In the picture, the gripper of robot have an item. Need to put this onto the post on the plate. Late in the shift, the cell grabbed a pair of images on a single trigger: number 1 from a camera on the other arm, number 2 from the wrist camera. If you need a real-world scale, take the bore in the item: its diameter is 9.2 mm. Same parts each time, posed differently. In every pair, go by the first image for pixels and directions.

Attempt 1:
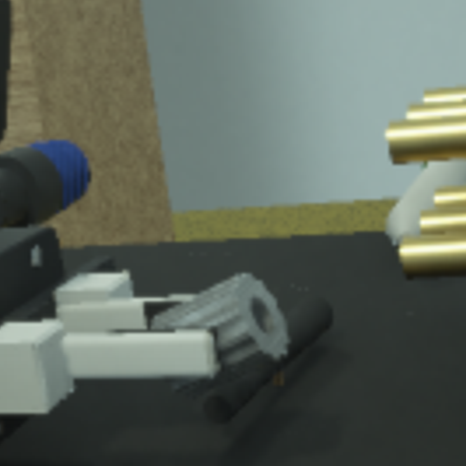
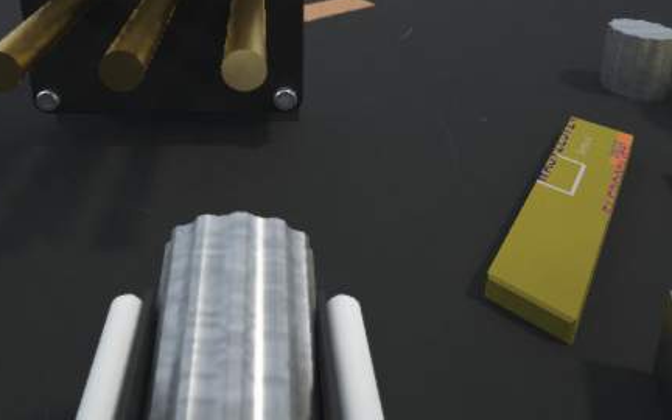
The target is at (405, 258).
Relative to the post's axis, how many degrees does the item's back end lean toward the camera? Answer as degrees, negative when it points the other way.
-7.7
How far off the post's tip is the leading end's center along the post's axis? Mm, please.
32.7 mm

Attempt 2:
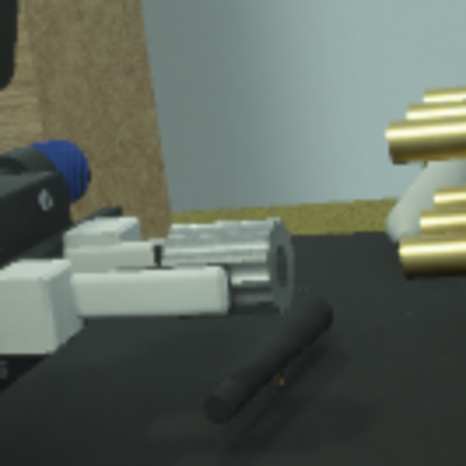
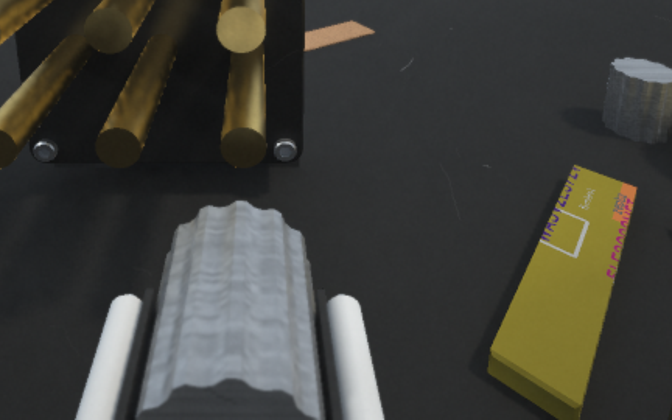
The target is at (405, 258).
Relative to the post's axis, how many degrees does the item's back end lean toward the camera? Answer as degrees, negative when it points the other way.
0.0
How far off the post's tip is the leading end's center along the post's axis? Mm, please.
26.8 mm

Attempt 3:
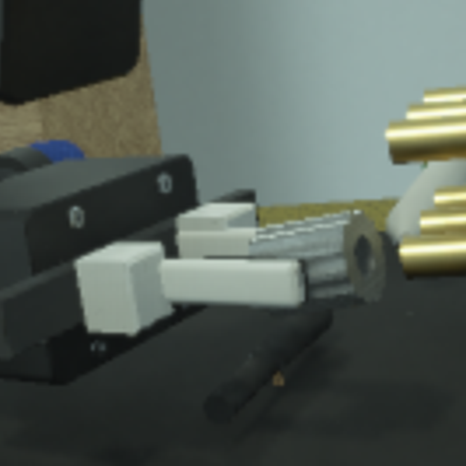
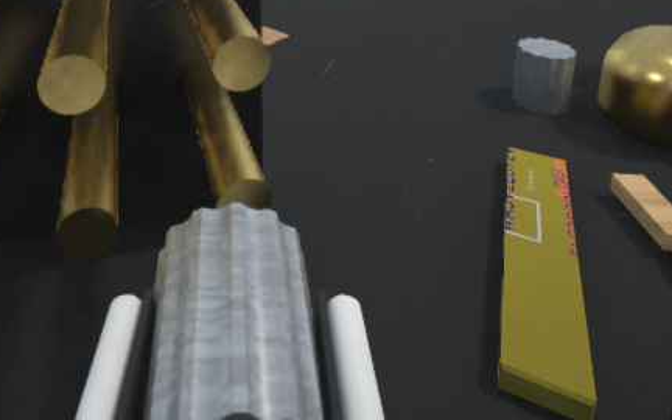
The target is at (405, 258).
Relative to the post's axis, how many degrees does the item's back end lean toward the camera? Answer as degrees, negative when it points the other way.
-13.6
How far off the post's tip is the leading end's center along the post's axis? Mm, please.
9.6 mm

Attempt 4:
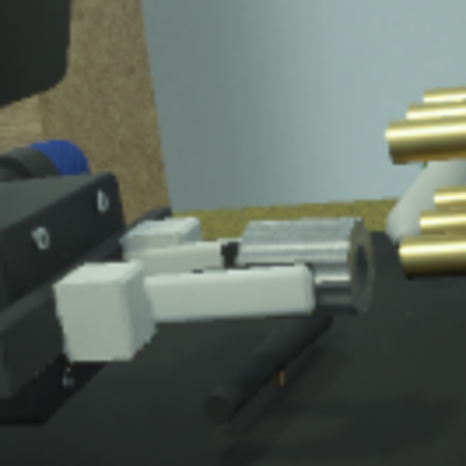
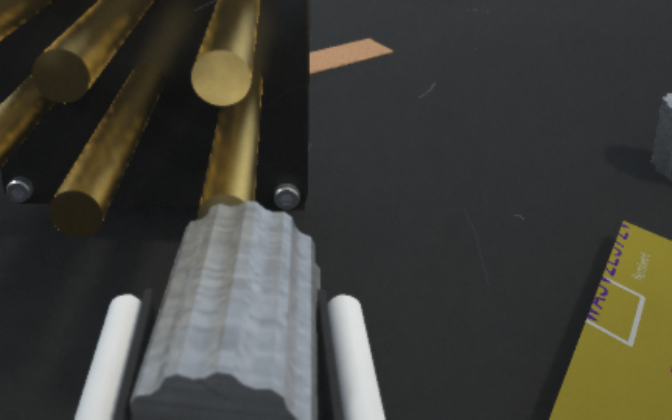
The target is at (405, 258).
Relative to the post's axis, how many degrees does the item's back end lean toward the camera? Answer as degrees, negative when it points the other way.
-3.1
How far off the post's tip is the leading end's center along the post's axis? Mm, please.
8.5 mm

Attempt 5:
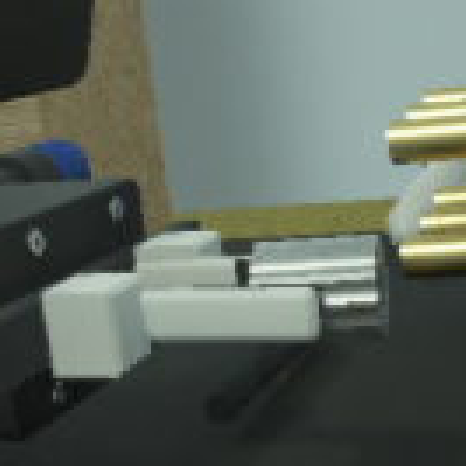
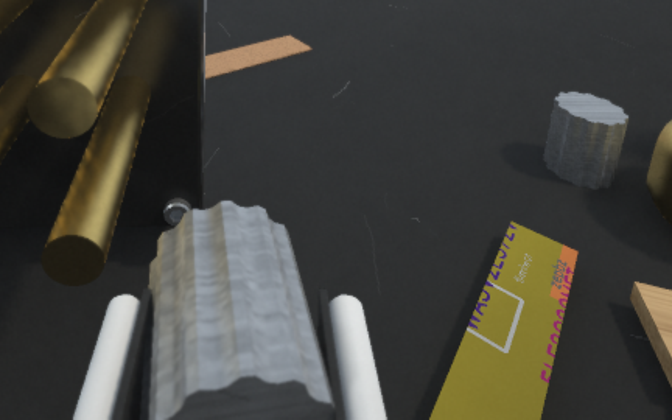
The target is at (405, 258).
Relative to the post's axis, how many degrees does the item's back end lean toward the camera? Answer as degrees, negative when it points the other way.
5.1
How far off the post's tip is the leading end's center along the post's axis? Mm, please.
1.0 mm

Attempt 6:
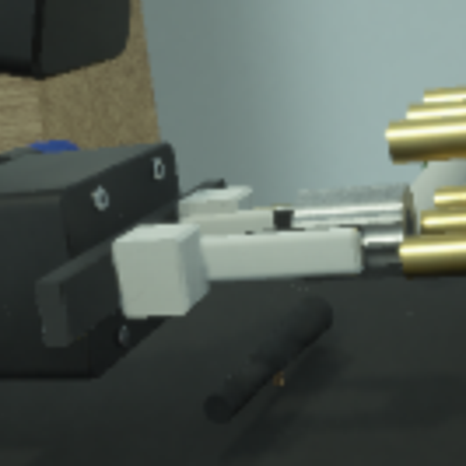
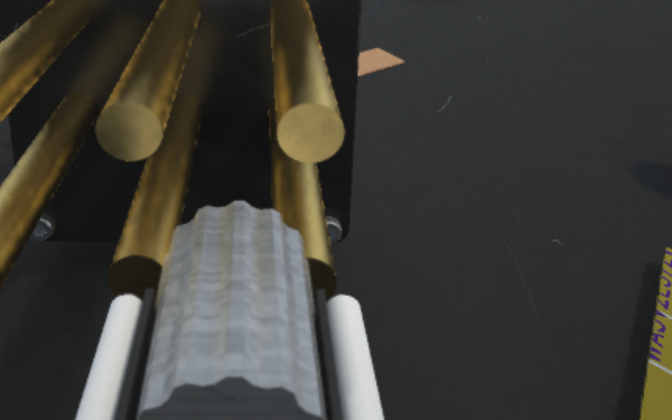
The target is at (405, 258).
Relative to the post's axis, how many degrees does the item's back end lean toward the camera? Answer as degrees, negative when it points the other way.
0.9
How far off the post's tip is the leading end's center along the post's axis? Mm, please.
0.3 mm
